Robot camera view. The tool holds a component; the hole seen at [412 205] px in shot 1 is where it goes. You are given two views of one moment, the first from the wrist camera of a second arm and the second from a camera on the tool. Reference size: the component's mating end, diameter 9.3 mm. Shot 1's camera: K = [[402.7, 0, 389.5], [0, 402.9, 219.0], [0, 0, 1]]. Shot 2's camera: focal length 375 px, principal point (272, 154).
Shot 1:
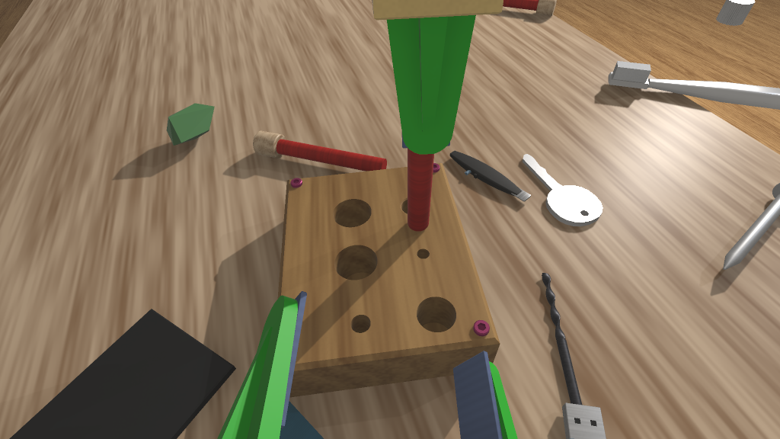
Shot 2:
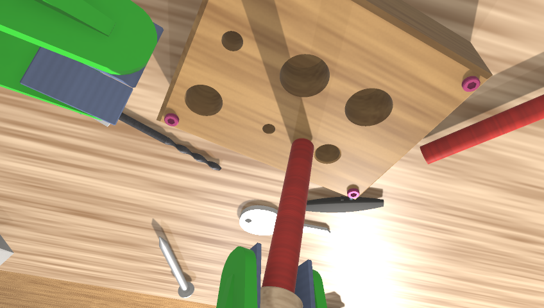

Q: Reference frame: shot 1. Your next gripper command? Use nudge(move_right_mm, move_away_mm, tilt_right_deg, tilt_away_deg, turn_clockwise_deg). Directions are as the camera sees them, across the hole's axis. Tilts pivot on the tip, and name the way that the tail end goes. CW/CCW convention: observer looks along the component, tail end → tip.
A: nudge(-2.6, 11.5, -1, 8, 0)
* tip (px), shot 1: (418, 222)
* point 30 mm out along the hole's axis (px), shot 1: (412, 154)
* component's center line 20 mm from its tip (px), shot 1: (419, 194)
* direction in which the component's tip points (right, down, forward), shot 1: [0.04, 0.56, 0.83]
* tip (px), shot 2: (302, 147)
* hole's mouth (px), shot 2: (327, 154)
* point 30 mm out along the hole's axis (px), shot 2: (331, 211)
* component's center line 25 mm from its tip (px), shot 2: (295, 190)
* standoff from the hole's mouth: 1.5 mm
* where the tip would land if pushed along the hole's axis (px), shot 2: (302, 144)
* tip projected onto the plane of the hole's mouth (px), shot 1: (418, 224)
